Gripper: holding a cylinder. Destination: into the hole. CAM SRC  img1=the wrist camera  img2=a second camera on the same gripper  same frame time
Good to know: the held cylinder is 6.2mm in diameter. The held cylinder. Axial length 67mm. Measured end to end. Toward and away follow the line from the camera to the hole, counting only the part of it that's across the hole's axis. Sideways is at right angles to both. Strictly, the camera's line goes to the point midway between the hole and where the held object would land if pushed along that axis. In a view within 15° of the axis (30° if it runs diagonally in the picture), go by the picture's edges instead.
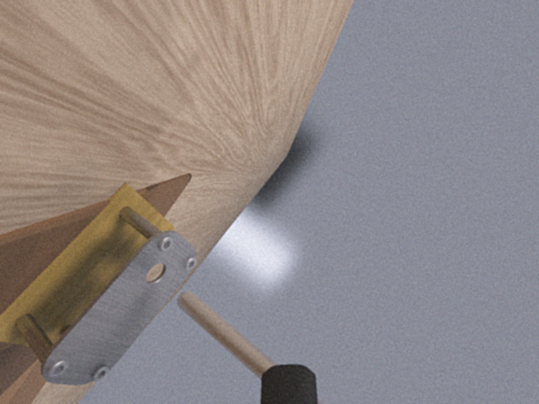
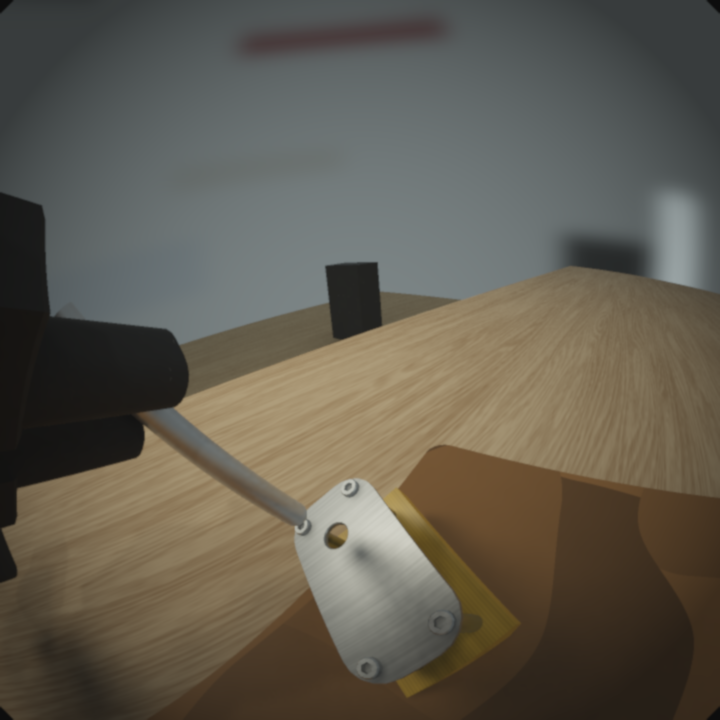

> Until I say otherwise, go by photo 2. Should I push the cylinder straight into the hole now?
Yes. It's lined up and straight, so push it straight in.
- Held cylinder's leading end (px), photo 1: (180, 295)
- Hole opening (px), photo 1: (156, 273)
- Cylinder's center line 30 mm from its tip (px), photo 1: (248, 353)
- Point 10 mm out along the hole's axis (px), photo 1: (174, 289)
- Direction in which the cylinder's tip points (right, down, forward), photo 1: [-0.78, -0.42, 0.47]
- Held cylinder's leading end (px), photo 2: (302, 518)
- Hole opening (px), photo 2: (335, 535)
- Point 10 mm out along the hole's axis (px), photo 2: (311, 522)
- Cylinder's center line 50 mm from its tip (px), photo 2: (123, 383)
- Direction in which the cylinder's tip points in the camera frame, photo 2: [0.54, 0.68, 0.49]
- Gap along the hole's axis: 13.3 mm
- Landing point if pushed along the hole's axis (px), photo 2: (335, 536)
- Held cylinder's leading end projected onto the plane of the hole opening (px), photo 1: (155, 273)
